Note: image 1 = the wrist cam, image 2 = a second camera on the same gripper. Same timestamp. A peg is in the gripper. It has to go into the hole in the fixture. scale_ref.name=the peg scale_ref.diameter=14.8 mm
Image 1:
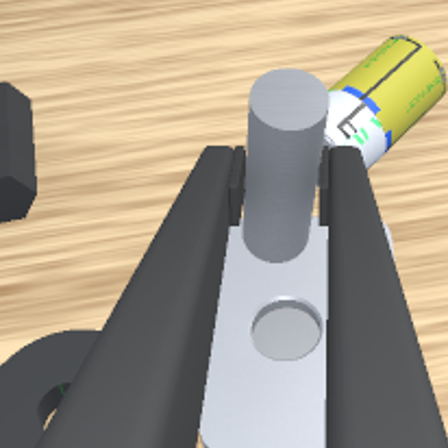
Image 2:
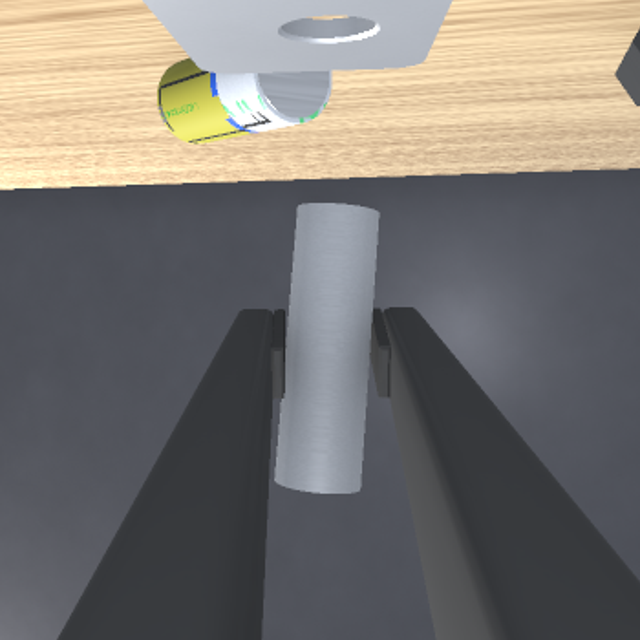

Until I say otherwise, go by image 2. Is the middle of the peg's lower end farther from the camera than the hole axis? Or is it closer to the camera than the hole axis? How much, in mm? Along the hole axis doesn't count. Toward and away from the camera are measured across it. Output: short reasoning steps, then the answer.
Image 2: tip at [338, 210], hole at [328, 30]
Image 1: tip at [275, 233], hole at [285, 327]
Let g be the gap along the axis, d the offset away from image 2's camera, and s the offset to the right in image 2
s ≈ 1.2 mm
In image 2 it looks 32.0 mm out along the axis: 0.97 g + 0.26 d = 32.0
In image 1 it looks 20.3 mm out along the axis: 0.53 g + 0.85 d + 0.04 s = 20.3
Solving: g = 31.9 mm, d = 3.9 mm
Answer: Farther, 3.9 mm
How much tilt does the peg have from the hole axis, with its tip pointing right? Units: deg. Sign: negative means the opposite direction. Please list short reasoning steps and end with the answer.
Tip at [338, 210]
30 mm back along its center line: [325, 378]
If it were straight, that would be at [341, 377]
The difference has a component of 15.8 px left
At about 5.65 px/mm, that's 15.8 / 5.65 = 2.8 mm
Its tail end leans asin(2.8 / 30) = 5° that way, so its tip points right
Answer: 5
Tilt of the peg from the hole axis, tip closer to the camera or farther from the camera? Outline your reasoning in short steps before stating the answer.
Tip at [338, 210]
30 mm back along its center line: [325, 378]
If it were straight, that would be at [341, 377]
The difference has a component of 3.4 px closer to the camera
At about 0.99 px/mm, that's 3.4 / 0.99 = 3.4 mm
Its tail end leans asin(3.4 / 30) = 7° that way, so its tip points farther from the camera
Answer: Farther
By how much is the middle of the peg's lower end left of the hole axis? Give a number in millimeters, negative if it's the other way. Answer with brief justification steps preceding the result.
Tip at [338, 210], hole at [328, 30]
Gap along the axis ≈ 32.1 mm
Pushed straight in, it lands at [335, 35]
Its miss has a component of 6.4 px right
Scale that way ≈ 5.54 px/mm
Offset = 6.4 / 5.54 = 1.2 mm
Answer: -1.2
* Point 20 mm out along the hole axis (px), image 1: [282, 279]
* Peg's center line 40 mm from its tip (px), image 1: [286, 124]
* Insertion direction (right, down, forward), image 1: [0.01, 0.73, 0.68]
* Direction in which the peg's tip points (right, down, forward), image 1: [-0.08, 0.65, 0.76]
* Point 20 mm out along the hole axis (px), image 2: [330, 141]
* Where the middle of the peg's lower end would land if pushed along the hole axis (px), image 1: [280, 314]
